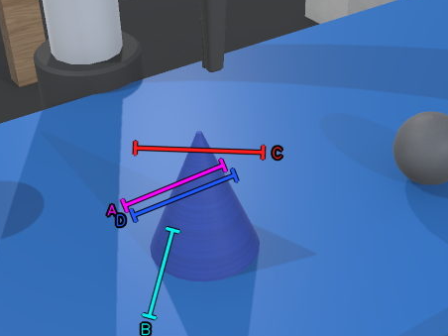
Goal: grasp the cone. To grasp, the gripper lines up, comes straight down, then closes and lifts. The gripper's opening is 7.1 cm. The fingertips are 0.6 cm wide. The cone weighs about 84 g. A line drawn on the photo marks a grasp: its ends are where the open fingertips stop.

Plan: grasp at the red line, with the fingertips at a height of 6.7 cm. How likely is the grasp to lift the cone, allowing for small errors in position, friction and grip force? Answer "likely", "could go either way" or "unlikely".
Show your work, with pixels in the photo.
Open fingertips: (135, 147) and (263, 152)
Way in: clear.
The fingers overlap it by 1.2 cm from their tips.
Width at the pads: 1.1 cm
Once gripped, the pads press on it about 20° from head-on.
Weight: about 84 g
Center of mass: (203, 217), 0.1 cm horizontally from the middle of where it's gripped
The pads can hold that.
Answer: likely
